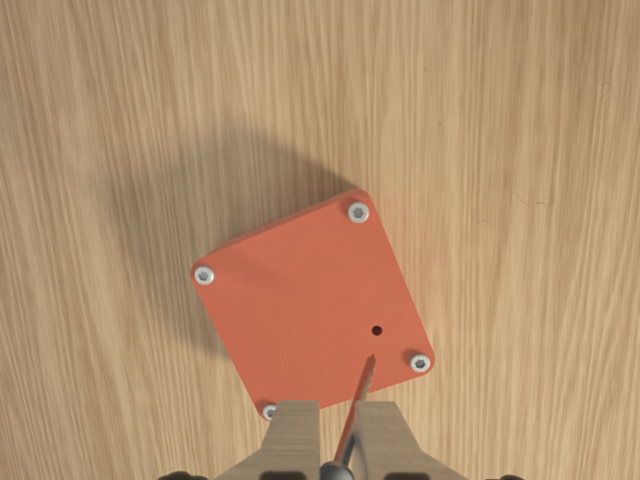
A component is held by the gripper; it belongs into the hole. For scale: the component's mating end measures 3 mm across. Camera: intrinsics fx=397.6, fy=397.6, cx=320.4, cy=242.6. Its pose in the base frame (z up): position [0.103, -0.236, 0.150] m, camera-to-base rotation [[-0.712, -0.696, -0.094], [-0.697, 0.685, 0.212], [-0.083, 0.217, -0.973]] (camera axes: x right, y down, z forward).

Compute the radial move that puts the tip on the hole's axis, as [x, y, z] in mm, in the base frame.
[-1.4, -1.4, 0.0]

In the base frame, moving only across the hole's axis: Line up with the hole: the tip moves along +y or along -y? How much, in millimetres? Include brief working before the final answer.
Move right ≈ 2.0 mm, along [-0.62, -0.79, 0.00]
Move to the far side ≈ 0.2 mm, along [-0.79, 0.62, 0.00]
y: 2.0 × -0.79 + 0.2 × 0.62 = -1.5 mm
Answer: 1.5 mm -y

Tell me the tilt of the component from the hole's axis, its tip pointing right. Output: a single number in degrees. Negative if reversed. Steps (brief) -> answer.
Tip at [373, 354]
30 mm back along its center line: [355, 414]
If it were straight, that would be at [379, 421]
The difference has a component of 23.4 px left
At about 4.53 px/mm, that's 23.4 / 4.53 = 5.2 mm
Its back end leans asin(5.2 / 30) = 10° that way, so its tip points right
Answer: 10

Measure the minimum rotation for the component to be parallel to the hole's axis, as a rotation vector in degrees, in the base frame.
[6, -9, 0]

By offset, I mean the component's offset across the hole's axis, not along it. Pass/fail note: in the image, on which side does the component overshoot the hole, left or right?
Left

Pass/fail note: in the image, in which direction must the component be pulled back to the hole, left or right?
Right

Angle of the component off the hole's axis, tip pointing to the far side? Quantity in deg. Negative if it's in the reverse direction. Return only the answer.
3

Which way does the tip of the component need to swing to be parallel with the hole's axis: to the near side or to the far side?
Near side

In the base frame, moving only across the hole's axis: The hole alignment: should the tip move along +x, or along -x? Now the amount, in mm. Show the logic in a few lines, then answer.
Move right ≈ 2.0 mm, along [-0.62, -0.79, 0.00]
Move to the far side ≈ 0.2 mm, along [-0.79, 0.62, 0.00]
x: 2.0 × -0.62 + 0.2 × -0.79 = -1.4 mm
Answer: 1.4 mm -x

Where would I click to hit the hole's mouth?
[376, 330]

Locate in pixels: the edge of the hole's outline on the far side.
[377, 335]

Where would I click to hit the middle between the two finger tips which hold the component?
[336, 435]

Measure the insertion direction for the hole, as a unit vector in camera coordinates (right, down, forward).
[0.08, -0.22, 0.97]

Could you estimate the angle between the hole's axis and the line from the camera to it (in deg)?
25

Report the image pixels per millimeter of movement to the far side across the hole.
2.8

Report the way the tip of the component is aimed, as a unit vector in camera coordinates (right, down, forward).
[0.26, -0.18, 0.95]

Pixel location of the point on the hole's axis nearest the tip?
[380, 354]
